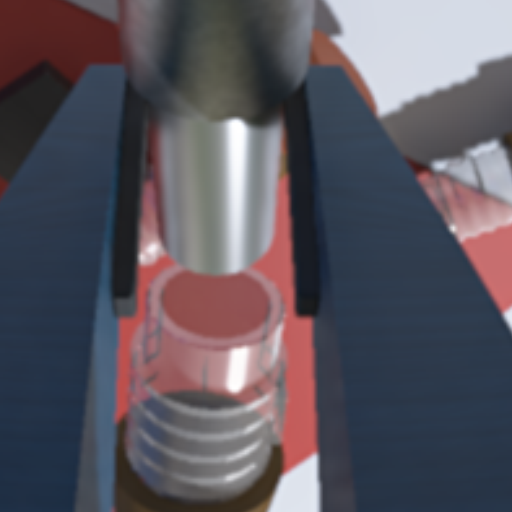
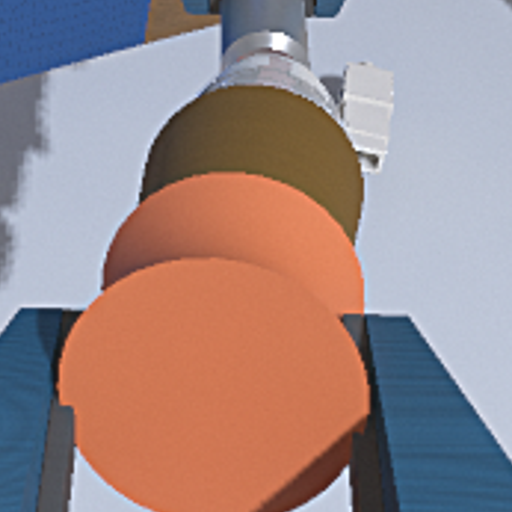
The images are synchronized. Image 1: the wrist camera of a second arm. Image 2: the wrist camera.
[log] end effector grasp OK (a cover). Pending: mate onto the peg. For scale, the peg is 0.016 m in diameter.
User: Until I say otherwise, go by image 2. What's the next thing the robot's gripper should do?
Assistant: Swing the cover's rear end 3.9 deg right and 18.6 deg to the far side, pivoting on its leading end. Shift the cover 2.3 mm to the far side. Then slide it straight on.
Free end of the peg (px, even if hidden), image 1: (215, 233)
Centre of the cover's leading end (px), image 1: (215, 300)
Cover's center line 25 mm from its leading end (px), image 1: (201, 412)
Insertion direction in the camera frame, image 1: [0.00, -0.72, -0.70]
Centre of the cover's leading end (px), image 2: (267, 114)
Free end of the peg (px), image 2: (265, 76)
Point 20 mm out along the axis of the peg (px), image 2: (267, 144)
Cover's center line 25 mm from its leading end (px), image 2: (258, 165)
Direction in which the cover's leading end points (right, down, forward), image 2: [0.09, -0.39, 0.92]
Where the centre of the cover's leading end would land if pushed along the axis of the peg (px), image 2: (266, 65)
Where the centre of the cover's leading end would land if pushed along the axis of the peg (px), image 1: (215, 247)
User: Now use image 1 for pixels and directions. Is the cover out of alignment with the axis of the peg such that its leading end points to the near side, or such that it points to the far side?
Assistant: Far side
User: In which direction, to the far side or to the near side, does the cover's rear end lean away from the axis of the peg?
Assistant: Near side
